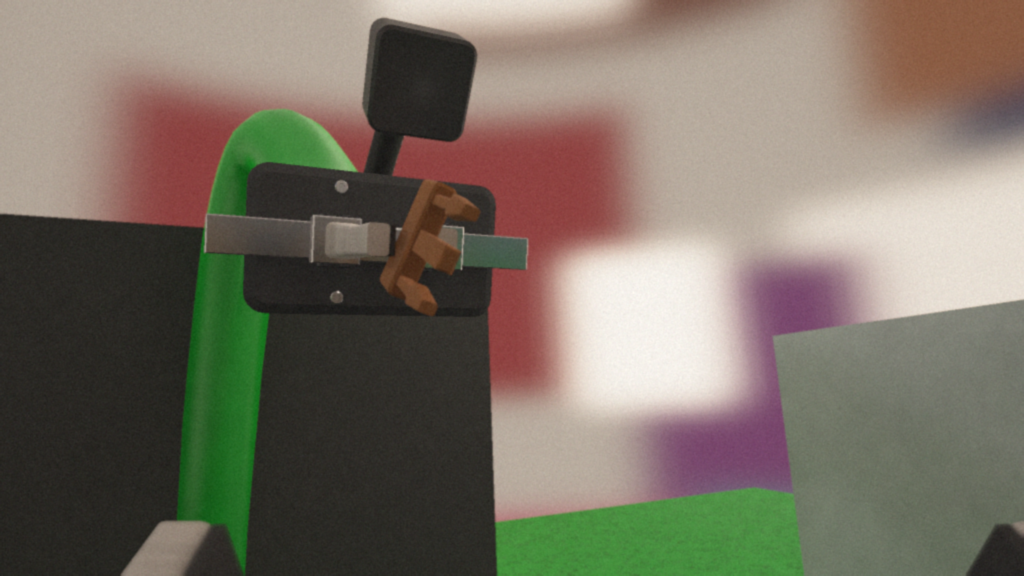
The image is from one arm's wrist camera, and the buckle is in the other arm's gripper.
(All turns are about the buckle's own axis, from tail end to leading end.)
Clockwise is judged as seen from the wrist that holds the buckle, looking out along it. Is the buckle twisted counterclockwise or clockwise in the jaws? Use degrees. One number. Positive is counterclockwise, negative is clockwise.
19

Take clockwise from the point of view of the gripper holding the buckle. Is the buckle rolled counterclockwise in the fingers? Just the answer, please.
Yes

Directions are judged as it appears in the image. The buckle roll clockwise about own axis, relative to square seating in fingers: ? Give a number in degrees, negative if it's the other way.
19

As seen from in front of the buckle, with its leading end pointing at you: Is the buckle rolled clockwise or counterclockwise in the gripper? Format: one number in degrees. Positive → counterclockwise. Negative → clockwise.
-19
